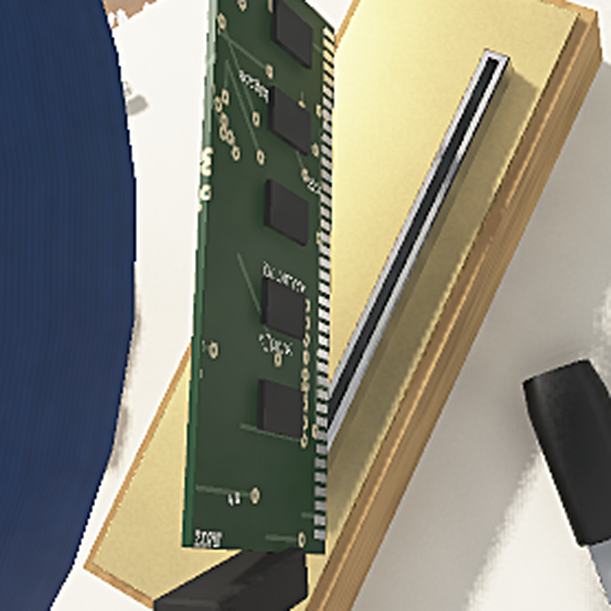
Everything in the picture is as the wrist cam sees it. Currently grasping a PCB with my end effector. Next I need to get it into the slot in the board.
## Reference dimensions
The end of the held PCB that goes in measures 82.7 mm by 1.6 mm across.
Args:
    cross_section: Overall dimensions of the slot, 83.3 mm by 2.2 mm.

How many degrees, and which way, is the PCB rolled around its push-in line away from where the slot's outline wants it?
26° counterclockwise.

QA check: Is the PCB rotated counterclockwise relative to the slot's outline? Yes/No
Yes

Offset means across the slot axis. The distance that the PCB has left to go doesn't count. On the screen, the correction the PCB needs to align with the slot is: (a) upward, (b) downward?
(a) upward

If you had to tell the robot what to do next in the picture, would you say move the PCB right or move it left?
I'd say move it right.

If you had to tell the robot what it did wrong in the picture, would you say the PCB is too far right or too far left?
I'd say it's too far left.

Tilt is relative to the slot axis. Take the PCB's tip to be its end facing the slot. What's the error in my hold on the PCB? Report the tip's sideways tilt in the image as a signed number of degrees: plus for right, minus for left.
10°

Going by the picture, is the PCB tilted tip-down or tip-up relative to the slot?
tip-down

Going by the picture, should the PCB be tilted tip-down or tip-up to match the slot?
tip-up

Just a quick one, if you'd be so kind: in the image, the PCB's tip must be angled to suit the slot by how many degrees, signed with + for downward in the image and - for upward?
-3°
